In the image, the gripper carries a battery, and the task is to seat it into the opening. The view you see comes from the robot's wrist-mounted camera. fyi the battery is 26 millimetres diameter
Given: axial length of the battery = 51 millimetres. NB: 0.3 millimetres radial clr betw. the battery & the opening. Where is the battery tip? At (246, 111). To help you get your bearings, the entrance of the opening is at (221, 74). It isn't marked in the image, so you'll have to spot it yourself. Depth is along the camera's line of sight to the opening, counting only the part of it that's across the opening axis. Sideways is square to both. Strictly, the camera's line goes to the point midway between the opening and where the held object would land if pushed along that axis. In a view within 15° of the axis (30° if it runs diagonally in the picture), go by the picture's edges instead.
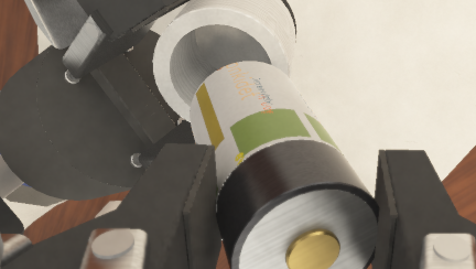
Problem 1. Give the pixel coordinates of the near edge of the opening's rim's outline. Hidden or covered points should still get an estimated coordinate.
(238, 28)
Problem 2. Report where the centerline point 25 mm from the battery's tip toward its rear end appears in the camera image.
(272, 167)
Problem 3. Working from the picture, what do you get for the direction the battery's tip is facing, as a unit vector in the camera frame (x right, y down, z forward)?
[-0.38, -0.46, 0.80]
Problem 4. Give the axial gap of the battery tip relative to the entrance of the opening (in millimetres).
14.9
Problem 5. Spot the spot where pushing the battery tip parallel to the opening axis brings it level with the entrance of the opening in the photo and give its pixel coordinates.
(253, 85)
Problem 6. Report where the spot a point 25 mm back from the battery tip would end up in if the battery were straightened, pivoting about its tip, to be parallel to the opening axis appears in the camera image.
(229, 168)
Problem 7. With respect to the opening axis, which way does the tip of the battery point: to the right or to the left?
left
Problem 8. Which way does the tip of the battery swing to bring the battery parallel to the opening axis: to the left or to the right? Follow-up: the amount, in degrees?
19° right
